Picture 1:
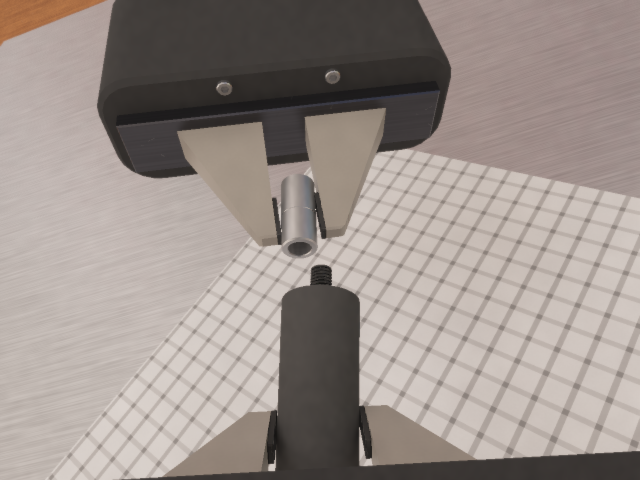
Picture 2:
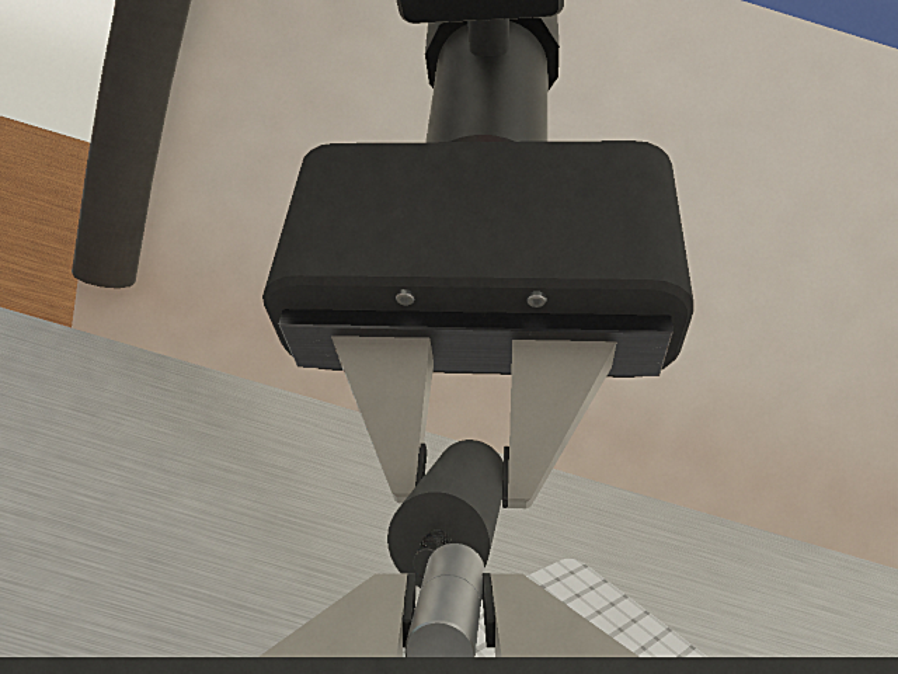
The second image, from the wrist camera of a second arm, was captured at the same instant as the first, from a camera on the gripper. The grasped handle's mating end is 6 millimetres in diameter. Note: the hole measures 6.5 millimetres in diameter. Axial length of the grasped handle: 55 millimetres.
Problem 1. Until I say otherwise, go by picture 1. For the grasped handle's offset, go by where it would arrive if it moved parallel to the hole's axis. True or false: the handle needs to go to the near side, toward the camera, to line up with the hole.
True

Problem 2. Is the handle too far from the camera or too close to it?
Too far from the camera, by 2.3 mm.

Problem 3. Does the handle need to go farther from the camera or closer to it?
Closer to the camera, by 2.3 mm.

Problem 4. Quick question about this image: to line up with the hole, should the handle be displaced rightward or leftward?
It should be displaced leftward.

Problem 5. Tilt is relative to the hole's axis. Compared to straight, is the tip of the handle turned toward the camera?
Yes

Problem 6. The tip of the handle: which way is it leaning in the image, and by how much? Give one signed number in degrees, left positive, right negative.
-4.0°

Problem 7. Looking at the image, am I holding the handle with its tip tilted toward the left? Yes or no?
No
